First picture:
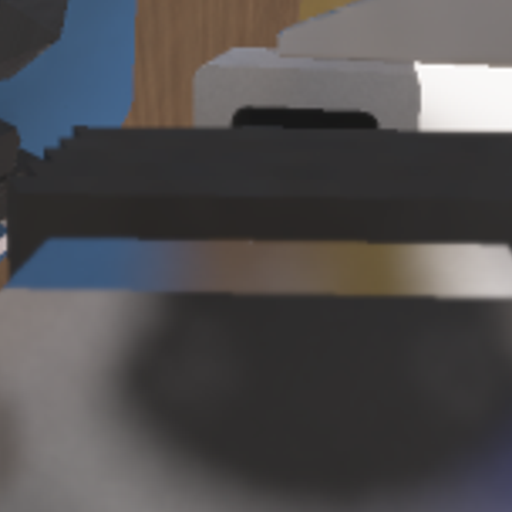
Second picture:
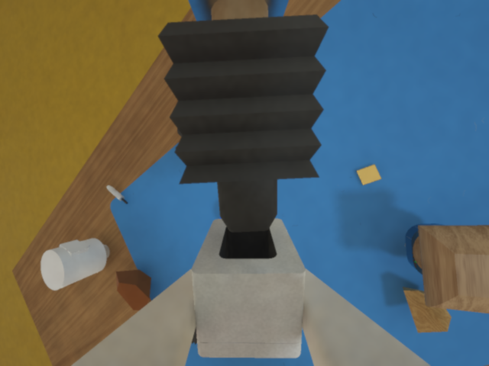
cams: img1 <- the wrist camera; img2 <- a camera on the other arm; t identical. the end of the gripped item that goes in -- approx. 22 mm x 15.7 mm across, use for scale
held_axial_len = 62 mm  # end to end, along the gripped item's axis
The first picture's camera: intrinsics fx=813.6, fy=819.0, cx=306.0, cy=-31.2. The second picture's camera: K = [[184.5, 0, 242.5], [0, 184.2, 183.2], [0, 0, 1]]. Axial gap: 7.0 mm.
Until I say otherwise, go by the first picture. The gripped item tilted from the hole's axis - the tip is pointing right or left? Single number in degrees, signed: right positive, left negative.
-4
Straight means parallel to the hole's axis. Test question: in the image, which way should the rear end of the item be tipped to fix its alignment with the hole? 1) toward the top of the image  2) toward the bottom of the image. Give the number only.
1
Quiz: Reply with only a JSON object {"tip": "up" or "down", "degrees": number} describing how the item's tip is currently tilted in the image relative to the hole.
{"tip": "up", "degrees": 2}
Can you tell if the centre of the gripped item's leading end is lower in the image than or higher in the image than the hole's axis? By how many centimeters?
0.03 cm higher
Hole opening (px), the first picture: (303, 162)
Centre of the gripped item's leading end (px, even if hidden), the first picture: (300, 172)
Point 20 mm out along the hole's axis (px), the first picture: (288, 201)
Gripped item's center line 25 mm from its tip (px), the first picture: (292, 236)
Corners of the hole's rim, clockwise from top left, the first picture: (231, 105), (380, 111), (376, 221), (228, 212)
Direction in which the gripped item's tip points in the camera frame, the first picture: [0.03, -0.04, 1.00]
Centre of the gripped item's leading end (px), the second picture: (248, 218)
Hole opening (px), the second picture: (247, 238)
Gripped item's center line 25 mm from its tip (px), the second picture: (244, 140)
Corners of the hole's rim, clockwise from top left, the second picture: (226, 224), (268, 224), (278, 258), (217, 258)
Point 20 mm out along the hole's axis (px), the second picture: (246, 179)
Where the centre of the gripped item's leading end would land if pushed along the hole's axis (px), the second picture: (248, 238)
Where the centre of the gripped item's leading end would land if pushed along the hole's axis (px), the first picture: (304, 160)
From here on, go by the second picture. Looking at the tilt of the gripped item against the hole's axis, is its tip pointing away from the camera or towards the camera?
Away
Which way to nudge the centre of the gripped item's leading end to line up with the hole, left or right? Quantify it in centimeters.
0.03 cm left
